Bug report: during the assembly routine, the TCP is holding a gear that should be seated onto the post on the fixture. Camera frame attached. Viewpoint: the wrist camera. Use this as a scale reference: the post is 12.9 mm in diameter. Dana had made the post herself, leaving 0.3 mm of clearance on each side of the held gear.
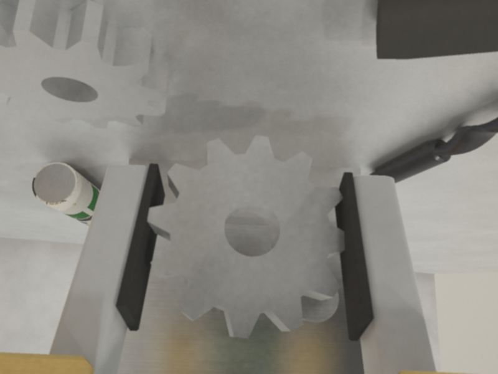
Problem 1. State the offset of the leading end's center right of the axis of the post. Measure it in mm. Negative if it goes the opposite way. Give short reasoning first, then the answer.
Leading end at (246, 237), post at (315, 297)
Gap along the axis ≈ 8.7 mm
Pushed straight on, it lands at (246, 241)
Its miss has a component of 67.2 px left
Scale that way ≈ 3.62 px/mm
Offset = 67.2 / 3.62 = 18.6 mm
=> -18.6
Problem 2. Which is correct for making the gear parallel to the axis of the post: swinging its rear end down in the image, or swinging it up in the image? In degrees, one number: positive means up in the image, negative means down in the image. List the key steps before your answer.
Leading end at (246, 237)
10 mm back along its center line: (252, 228)
If it were straight, that would be at (247, 231)
The difference has a component of 3.0 px up in the image
At about 4.18 px/mm, that's 3.0 / 4.18 = 0.7 mm
Its rear end leans asin(0.7 / 10) = 4° that way, so its leading end points down in the image
=> -4
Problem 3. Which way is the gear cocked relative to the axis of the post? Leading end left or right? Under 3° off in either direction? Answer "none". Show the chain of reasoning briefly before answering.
Leading end at (246, 237)
10 mm back along its center line: (252, 228)
If it were straight, that would be at (247, 231)
The difference has a component of 5.3 px right
At about 4.2 px/mm, that's 5.3 / 4.2 = 1.3 mm
Its rear end leans asin(1.3 / 10) = 7° that way, so its leading end points left
=> Left
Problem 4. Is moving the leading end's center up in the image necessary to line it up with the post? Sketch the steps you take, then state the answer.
Leading end at (246, 237), post at (315, 297)
Gap along the axis ≈ 8.7 mm
Pushed straight on, it lands at (246, 241)
Its miss has a component of 56.0 px up in the image
Scale that way ≈ 3.69 px/mm
Offset = 56.0 / 3.69 = 15.2 mm
=> No
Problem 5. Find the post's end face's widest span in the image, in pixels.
50 px
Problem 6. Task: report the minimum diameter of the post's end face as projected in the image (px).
47 px
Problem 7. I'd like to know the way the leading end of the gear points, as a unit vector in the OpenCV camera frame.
[-0.14, 0.32, 0.94]
